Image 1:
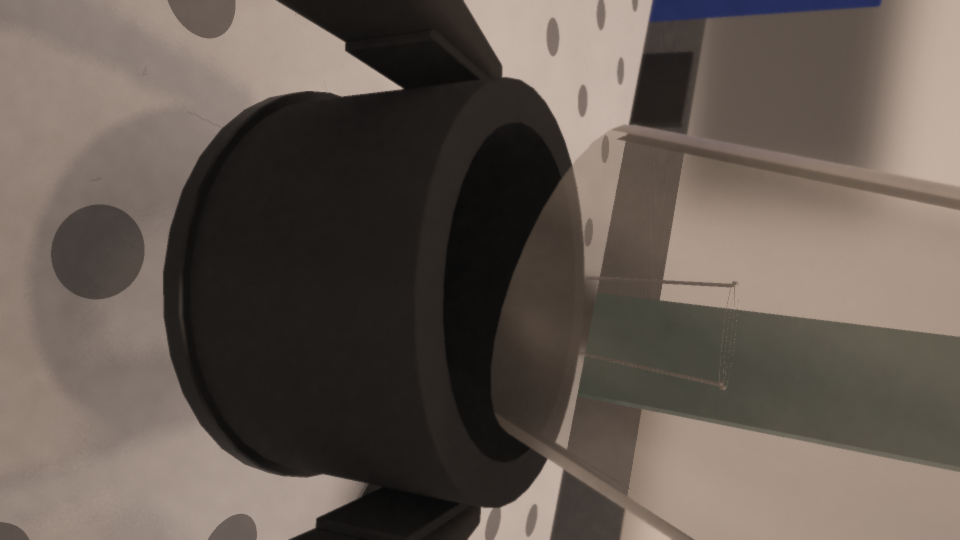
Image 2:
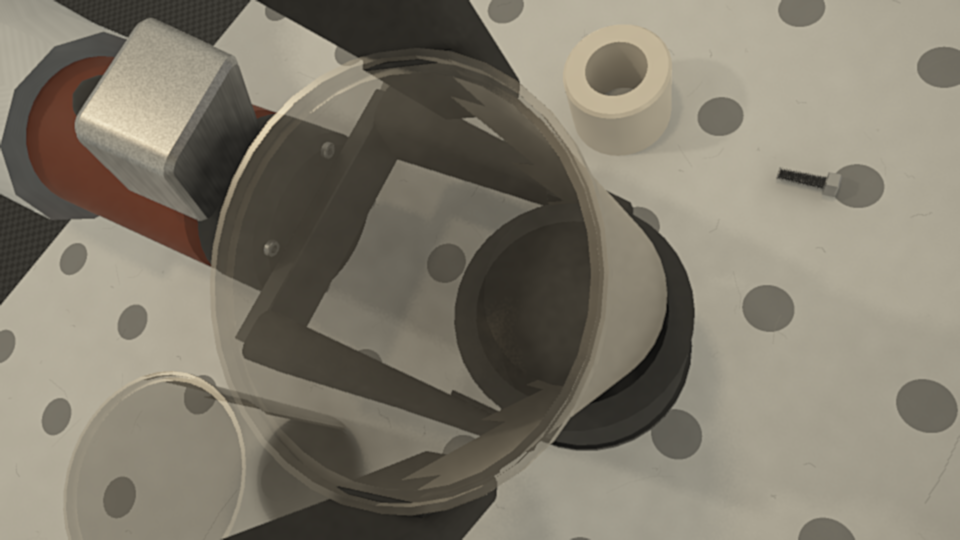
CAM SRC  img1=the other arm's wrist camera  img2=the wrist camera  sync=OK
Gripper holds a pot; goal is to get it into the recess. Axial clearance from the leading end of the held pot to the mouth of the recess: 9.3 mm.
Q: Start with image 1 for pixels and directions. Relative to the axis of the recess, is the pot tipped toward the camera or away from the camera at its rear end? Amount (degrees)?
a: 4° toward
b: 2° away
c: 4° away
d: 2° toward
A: a
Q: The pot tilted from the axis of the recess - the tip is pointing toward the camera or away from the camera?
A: Away
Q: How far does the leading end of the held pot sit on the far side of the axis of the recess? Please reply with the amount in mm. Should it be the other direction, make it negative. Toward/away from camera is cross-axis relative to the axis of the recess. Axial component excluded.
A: 1
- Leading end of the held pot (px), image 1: x=585, y=286
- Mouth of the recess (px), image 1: x=524, y=291
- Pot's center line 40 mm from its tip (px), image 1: x=891, y=410
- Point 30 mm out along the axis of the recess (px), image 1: x=737, y=300
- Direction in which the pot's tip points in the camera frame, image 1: [-0.80, -0.34, 0.49]
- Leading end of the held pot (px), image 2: x=568, y=294
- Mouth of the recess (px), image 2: x=569, y=308
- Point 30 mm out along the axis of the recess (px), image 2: x=554, y=268
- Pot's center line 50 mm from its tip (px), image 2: x=486, y=286
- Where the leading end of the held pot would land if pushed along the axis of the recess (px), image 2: x=572, y=305
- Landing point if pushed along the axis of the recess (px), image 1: x=525, y=284
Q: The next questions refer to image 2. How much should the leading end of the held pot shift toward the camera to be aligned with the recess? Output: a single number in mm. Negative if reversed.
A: 0
